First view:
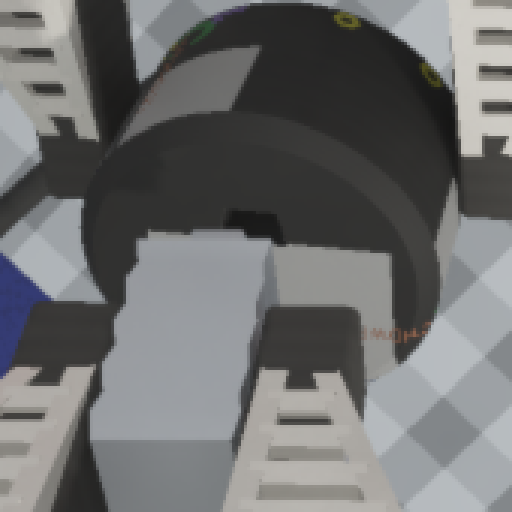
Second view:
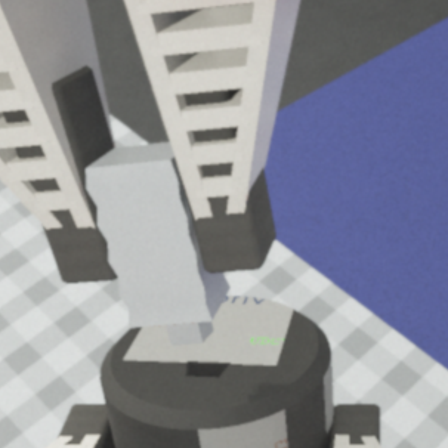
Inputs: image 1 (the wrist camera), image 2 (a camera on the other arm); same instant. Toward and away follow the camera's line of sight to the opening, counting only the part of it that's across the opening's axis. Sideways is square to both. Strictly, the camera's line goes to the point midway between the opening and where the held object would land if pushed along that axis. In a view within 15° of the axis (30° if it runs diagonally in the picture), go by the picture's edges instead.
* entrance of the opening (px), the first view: [251, 227]
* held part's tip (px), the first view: [220, 243]
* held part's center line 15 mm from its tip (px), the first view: [192, 372]
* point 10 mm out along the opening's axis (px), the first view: [221, 296]
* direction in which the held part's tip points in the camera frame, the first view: [-0.01, -0.66, 0.75]
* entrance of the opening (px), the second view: [205, 369]
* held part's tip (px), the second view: [190, 339]
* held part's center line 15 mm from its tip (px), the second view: [163, 236]
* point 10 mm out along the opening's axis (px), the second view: [197, 311]
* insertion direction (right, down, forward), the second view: [-0.01, 0.84, 0.54]
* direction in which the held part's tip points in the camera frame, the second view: [0.11, 0.88, 0.46]
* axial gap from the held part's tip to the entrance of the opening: 8.5 mm
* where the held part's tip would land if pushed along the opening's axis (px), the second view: [198, 388]
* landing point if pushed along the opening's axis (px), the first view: [246, 186]

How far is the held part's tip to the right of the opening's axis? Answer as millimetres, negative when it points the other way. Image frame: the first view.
-2.0

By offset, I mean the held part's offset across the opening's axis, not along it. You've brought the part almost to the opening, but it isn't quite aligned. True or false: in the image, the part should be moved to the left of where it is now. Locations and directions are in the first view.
False

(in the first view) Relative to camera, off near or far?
Near

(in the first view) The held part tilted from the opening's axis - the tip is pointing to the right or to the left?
left

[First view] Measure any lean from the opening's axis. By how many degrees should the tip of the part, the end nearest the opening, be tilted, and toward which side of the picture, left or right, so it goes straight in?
8° to the right

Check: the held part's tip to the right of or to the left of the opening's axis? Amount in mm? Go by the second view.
left, 1.5 mm

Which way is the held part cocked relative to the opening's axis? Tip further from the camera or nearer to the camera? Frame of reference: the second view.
nearer
